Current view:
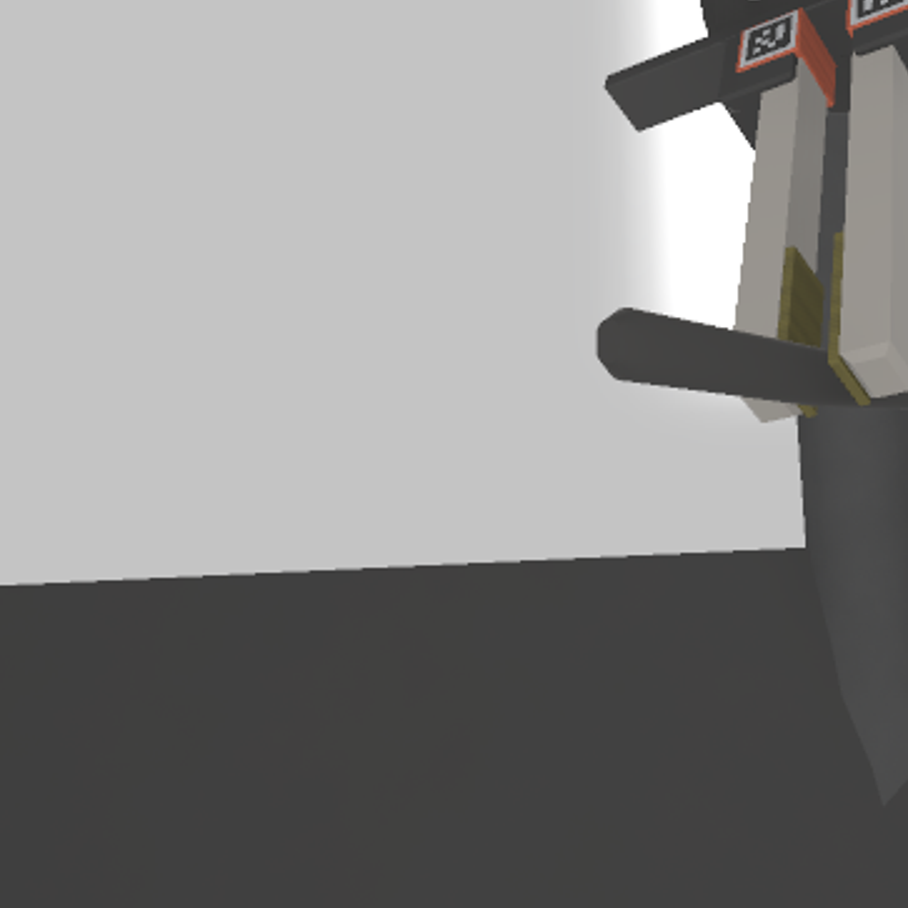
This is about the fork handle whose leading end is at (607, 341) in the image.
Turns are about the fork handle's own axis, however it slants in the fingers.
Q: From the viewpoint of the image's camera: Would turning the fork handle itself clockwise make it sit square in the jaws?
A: no
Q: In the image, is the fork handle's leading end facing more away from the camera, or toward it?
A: toward
